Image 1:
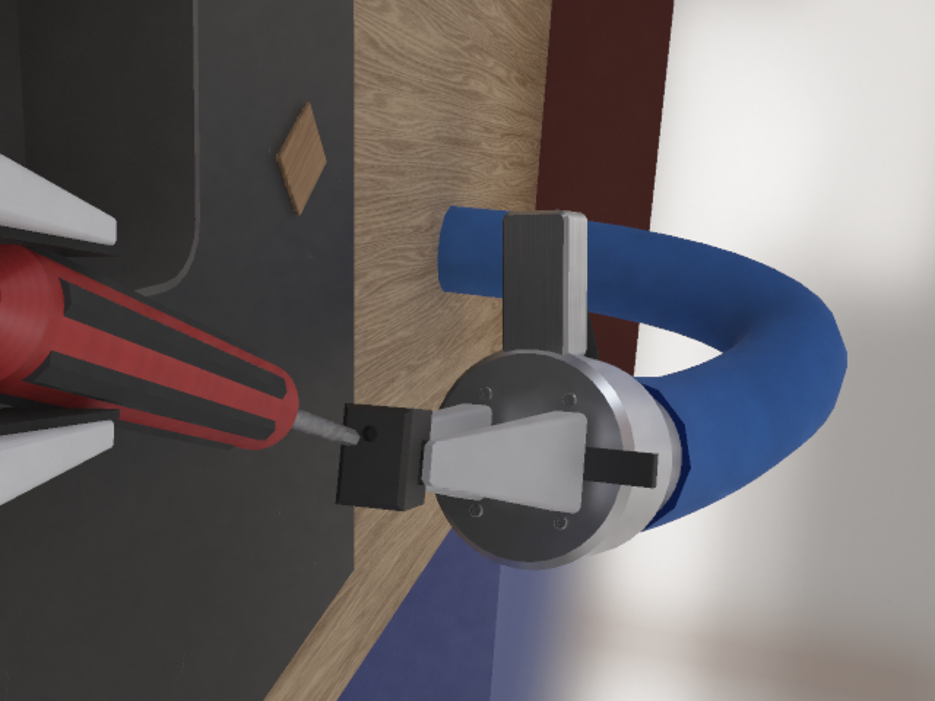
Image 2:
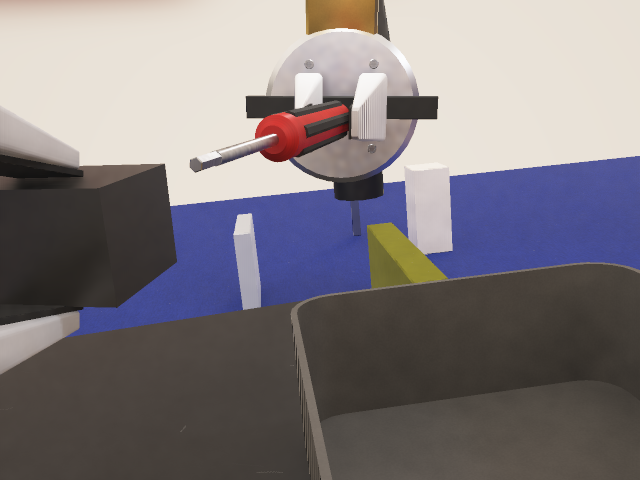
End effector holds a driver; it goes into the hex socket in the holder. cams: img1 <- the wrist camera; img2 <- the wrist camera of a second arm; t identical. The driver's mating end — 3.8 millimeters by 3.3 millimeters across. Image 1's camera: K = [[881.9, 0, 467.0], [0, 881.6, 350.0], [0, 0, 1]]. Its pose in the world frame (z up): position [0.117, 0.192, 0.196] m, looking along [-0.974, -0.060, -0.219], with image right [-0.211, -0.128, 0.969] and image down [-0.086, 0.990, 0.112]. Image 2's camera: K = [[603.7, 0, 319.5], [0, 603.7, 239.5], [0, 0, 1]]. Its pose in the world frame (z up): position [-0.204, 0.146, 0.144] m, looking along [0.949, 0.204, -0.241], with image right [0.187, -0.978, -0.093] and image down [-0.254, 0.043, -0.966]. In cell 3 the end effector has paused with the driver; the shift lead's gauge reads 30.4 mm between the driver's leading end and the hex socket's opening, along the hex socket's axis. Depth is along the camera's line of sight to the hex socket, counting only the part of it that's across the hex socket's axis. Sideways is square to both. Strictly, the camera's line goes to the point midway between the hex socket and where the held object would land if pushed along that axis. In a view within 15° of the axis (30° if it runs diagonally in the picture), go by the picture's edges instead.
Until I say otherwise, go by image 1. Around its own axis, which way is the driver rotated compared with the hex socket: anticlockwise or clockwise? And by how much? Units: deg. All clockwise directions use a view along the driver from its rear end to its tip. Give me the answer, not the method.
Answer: Anticlockwise, 13°
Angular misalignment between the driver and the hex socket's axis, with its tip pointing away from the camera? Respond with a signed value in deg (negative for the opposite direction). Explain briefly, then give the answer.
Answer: Tip at (352, 438)
50 mm back along its center line: (261, 407)
If it were straight, that would be at (258, 442)
The difference has a component of 2.9 px nearer to the camera
At about 5.57 px/mm, that's 2.9 / 5.57 = 0.5 mm
Its rear end leans asin(0.5 / 50) = 1° that way, so its tip points further from the camera
Final answer: 1
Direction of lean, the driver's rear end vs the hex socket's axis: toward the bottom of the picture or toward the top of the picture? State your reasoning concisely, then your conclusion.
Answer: Tip at (352, 438)
50 mm back along its center line: (261, 407)
If it were straight, that would be at (258, 442)
The difference has a component of 34.9 px toward the top of the picture
At about 5.95 px/mm, that's 34.9 / 5.95 = 5.9 mm
Its rear end leans asin(5.9 / 50) = 7° that way, so its tip points toward the bottom of the picture
Final answer: Up
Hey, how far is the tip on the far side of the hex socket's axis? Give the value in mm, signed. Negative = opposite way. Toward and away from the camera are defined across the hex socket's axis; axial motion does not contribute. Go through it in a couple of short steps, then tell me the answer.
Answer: Image 1: tip at (352, 438), hex socket at (369, 433)
Image 2: tip at (195, 165), hex socket at (138, 218)
Let g be the gap along the axis, d the offset away from image 1's camera, and s the offset downward in image 1
s ≈ 0.9 mm
In image 1 it looks 3.9 mm out along the axis: 0.29 g + 0.96 d - 0.01 s = 3.9
In image 2 it looks 17.2 mm out along the axis: 0.51 g - 0.45 d - 0.73 s = 17.2
Solving: g = 30.5 mm, d = -5.1 mm
Final answer: -5.1
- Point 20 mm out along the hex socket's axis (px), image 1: (344, 434)
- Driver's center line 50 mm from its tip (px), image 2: (274, 139)
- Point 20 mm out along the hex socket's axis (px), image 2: (181, 196)
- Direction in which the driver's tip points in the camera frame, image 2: [-0.30, 0.27, -0.91]
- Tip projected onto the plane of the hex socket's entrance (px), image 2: (133, 191)
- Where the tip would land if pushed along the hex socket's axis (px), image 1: (389, 436)
